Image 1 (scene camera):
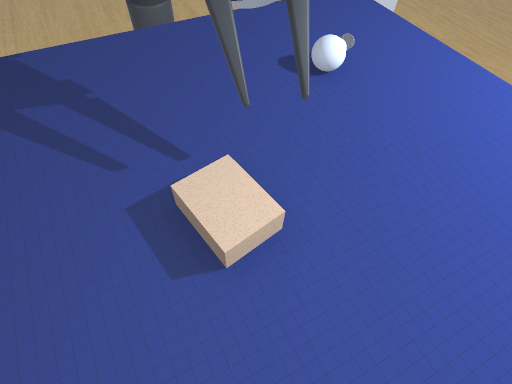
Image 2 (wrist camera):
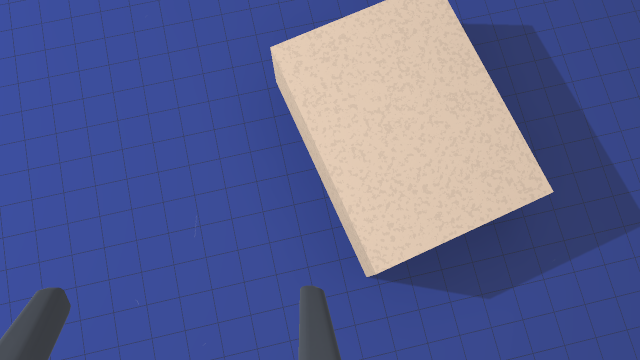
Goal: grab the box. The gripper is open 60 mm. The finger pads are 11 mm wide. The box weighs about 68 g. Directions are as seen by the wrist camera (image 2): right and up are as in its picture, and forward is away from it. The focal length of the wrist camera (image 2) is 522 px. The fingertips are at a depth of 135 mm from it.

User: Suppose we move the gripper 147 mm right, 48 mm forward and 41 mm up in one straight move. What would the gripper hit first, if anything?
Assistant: Nothing

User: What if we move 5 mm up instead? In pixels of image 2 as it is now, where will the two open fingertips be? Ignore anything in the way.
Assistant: [67, 279] and [299, 278]

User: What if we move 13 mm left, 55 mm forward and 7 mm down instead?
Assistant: [104, 282] and [270, 281]

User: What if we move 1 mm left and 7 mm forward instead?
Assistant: [77, 292] and [298, 290]

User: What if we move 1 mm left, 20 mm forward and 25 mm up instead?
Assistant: [96, 199] and [298, 198]
